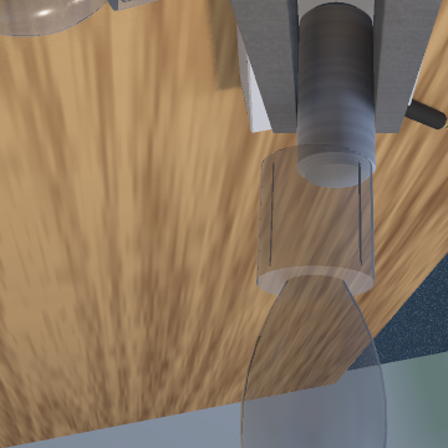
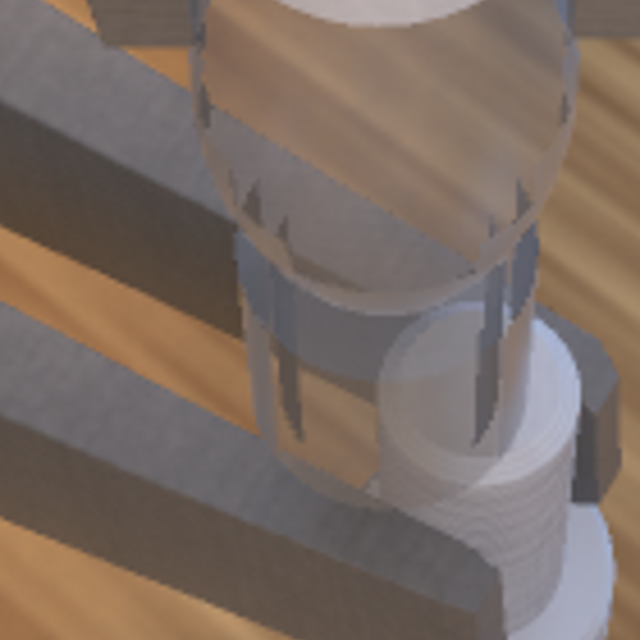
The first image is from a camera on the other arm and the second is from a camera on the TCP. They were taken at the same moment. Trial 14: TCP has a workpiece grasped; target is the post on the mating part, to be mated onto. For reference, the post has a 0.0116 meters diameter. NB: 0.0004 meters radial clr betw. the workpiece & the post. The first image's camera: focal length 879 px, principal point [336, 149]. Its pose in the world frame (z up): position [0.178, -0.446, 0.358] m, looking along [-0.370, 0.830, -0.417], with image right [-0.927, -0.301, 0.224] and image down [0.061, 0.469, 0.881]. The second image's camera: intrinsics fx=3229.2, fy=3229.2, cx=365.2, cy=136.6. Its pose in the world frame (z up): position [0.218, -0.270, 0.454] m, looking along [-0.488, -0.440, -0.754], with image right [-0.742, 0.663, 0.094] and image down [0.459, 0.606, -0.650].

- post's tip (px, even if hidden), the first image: [336, 176]
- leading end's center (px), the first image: [316, 166]
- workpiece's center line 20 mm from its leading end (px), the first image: [315, 306]
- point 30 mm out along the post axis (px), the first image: [336, 386]
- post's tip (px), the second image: [479, 383]
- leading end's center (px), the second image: [389, 382]
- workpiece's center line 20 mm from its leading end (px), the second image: [386, 216]
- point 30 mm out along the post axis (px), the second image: [489, 120]
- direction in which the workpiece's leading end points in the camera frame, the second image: [0.01, 0.49, 0.87]
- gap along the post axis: 0 mm
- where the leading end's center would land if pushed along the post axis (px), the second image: [389, 386]
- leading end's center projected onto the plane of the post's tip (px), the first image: [316, 164]
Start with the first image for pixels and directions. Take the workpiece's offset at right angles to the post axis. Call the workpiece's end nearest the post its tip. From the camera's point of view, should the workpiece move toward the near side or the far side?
Toward the far side.
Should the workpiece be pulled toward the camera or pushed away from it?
pushed
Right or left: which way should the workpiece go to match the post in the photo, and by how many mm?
Right, 3 mm
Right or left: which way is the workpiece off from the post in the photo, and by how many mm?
Left, 3 mm
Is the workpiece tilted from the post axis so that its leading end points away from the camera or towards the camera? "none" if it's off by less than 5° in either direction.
none
